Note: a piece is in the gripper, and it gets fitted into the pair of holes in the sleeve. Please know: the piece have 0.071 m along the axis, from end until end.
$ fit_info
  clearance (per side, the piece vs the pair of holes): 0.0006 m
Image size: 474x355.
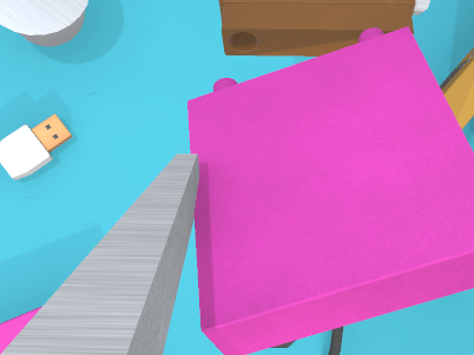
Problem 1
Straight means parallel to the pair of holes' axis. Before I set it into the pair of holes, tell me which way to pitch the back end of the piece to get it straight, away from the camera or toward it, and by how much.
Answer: Away from the camera by 13°
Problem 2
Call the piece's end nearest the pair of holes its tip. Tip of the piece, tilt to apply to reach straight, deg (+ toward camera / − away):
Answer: 13°
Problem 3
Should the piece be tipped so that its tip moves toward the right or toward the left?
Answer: Its tip should move toward the right.
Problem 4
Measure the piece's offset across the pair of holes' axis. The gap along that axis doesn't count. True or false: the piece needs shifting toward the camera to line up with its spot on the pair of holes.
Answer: False
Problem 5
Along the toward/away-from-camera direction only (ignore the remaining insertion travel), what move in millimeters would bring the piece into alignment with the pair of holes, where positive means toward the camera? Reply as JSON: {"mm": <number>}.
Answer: {"mm": -3}
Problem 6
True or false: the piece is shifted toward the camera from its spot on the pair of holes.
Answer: True
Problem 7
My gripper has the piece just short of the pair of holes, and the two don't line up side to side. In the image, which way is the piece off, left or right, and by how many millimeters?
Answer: Left, 5 mm
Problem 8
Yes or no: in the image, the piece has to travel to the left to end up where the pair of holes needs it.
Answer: No
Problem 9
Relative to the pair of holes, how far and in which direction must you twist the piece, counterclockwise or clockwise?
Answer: Twist it 16° clockwise.
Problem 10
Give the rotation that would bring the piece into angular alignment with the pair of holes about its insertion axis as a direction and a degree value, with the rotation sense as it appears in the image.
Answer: clockwise 16 deg
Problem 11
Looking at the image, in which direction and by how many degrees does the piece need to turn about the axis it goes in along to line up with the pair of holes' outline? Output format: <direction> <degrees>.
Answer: clockwise 16
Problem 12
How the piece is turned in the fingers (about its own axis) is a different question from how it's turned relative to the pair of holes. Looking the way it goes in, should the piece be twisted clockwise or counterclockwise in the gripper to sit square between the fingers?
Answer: It should be twisted clockwise in the gripper.
